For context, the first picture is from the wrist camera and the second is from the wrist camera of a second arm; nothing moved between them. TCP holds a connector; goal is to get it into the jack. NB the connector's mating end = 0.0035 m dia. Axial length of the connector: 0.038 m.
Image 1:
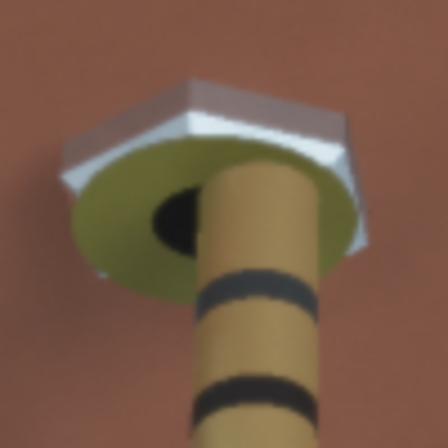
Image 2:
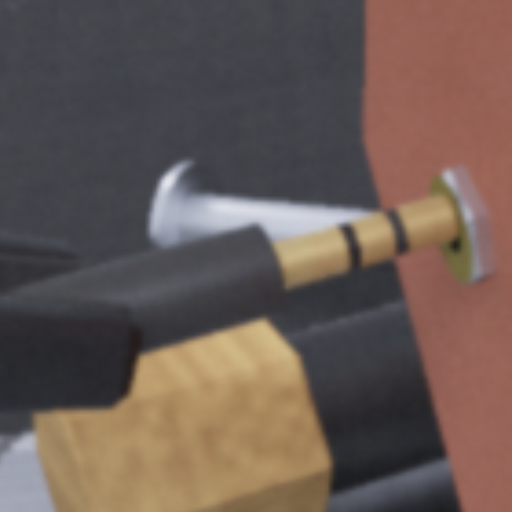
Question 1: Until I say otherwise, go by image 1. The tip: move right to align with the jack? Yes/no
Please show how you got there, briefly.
Tip at (259, 184), jack at (215, 221)
Gap along the axis ≈ 0.2 mm
Pushed straight in, it lands at (259, 179)
Its miss has a component of 43.0 px right
Scale that way ≈ 33.95 px/mm
Offset = 43.0 / 33.95 = 1.3 mm
So: no
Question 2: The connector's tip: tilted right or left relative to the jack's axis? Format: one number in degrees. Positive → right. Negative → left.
0
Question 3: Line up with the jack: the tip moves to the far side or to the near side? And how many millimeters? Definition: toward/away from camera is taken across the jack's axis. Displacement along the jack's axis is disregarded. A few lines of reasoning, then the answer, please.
Image 1: tip at (259, 184), jack at (215, 221)
Image 2: tip at (454, 215), jack at (451, 229)
Let g be the gap along the axis, d the offset away from image 1's camera, and s the offset to the right in image 1
s ≈ 1.3 mm
In image 1 it looks -1.1 mm out along the axis: 0.81 g + 0.59 d = -1.1
In image 2 it looks -0.9 mm across the axis (down is positive): 0.81 d + 0.58 s = -0.9
Solving: g = 0.1 mm, d = -2.0 mm
So: far side, 2.0 mm
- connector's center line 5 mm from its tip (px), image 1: (256, 328)
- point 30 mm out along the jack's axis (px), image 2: (42, 343)
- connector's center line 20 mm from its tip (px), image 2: (186, 291)
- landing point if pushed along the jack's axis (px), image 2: (456, 215)
